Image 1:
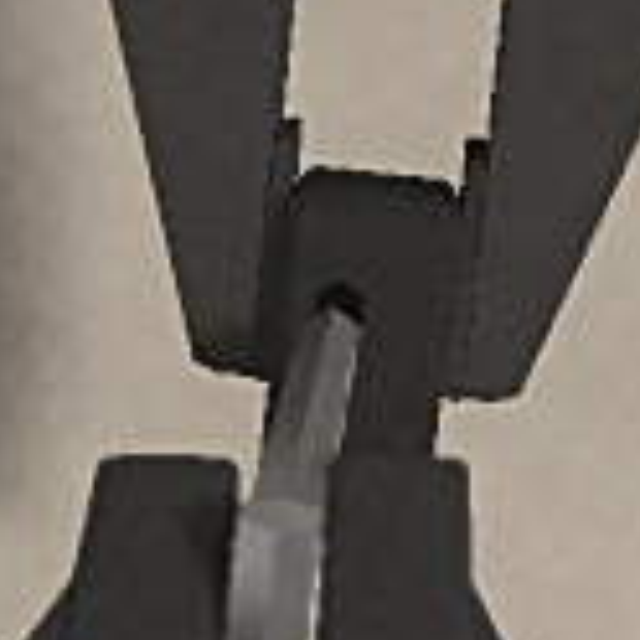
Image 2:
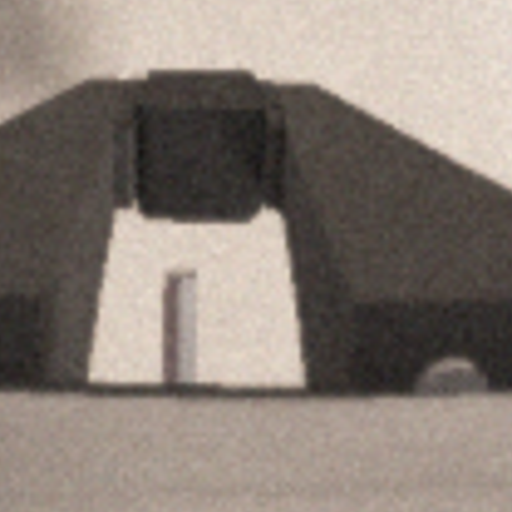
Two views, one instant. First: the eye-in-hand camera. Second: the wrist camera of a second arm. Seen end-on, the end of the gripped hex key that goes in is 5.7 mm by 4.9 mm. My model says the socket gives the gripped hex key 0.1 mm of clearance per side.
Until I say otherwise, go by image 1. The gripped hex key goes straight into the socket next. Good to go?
Yes. It's lined up and straight, so push it straight in.
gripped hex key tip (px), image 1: (330, 337)
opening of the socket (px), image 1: (337, 310)
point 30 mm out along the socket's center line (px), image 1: (315, 401)
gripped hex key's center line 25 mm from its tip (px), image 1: (310, 421)
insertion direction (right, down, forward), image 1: [0.00, -0.02, 1.00]
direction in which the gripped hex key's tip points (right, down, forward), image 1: [0.00, -0.01, 1.00]
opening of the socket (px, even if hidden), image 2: (181, 203)
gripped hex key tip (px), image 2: (181, 271)
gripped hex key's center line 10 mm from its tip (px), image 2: (180, 334)
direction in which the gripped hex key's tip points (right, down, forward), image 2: [0.02, -0.99, -0.11]
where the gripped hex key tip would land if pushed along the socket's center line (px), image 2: (181, 203)
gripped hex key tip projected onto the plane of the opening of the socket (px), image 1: (337, 310)
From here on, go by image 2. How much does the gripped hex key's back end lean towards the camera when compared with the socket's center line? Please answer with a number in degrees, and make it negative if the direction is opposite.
0
